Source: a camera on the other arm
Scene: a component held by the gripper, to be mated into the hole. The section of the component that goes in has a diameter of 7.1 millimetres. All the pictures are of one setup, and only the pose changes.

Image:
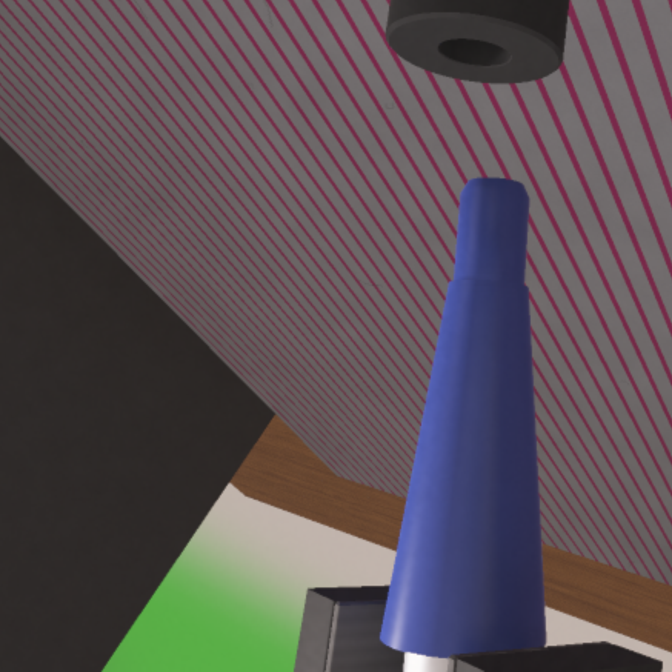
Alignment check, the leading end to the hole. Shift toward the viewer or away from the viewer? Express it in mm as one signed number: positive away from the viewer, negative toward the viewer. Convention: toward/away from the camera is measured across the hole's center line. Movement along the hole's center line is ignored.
-2.7

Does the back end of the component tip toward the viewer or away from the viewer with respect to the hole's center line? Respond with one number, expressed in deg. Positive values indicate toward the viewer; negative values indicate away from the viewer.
-0.2
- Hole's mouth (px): (474,53)

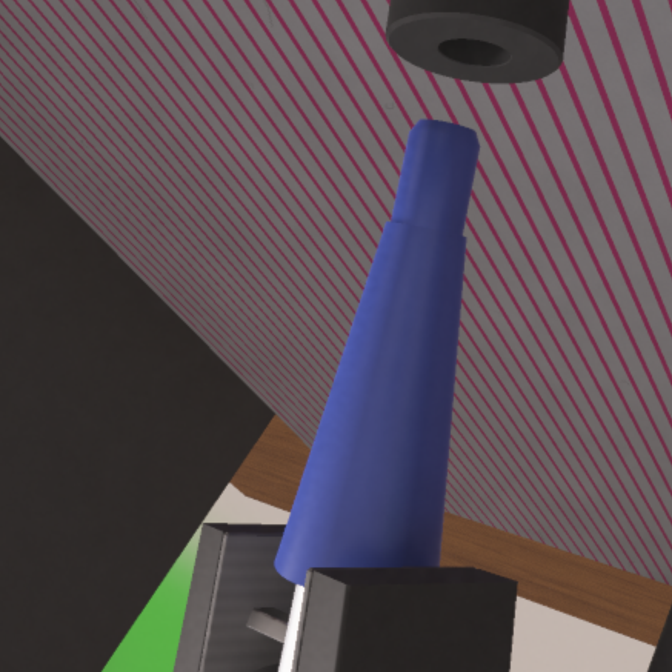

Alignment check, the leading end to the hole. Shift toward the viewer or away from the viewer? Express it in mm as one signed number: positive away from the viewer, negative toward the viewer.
+0.9

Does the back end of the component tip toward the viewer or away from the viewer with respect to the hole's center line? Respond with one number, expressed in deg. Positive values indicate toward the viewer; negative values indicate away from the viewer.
-7.4
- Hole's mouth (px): (474,53)

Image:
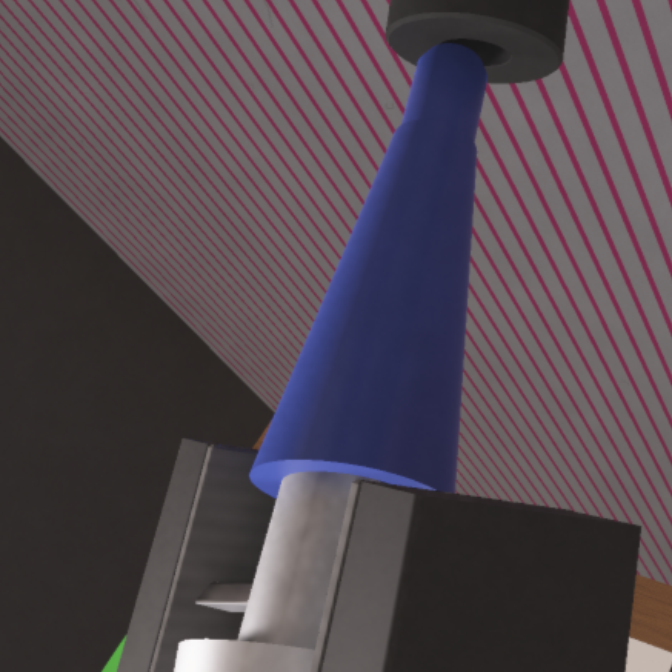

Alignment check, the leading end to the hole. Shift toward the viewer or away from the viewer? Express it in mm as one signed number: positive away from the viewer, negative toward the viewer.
+1.3

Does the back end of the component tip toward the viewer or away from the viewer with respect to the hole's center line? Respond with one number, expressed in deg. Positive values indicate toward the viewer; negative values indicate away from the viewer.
+20.2
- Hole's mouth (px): (474,53)

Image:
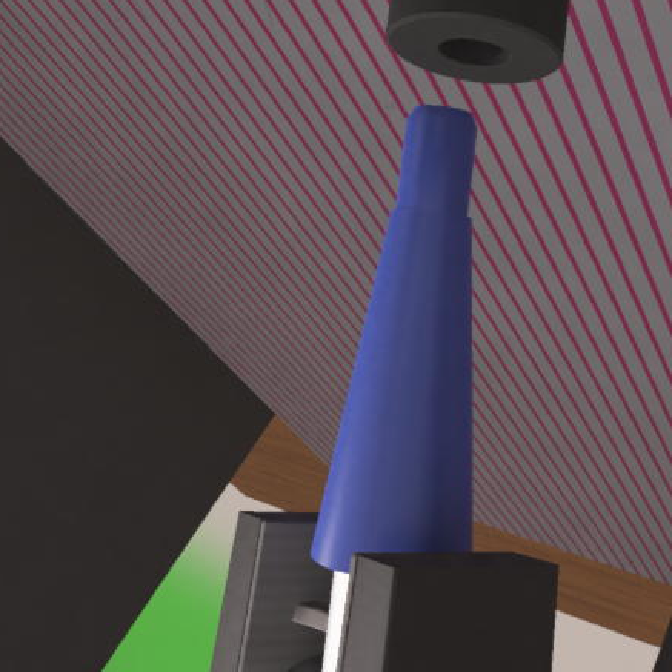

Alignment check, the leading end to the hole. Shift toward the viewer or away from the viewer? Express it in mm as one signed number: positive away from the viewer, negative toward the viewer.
+0.1

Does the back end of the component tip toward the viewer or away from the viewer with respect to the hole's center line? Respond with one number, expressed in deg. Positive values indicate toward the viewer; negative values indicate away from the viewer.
-7.1
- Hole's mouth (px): (474,53)
